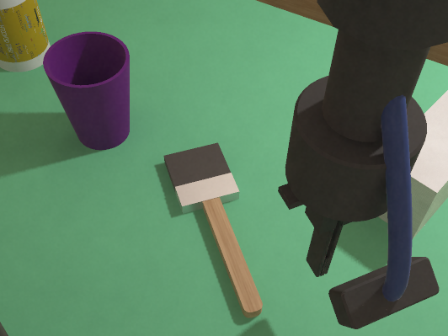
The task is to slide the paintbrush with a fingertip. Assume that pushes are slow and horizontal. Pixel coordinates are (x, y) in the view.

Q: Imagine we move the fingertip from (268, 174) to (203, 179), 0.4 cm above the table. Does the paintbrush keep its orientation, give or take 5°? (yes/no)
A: no
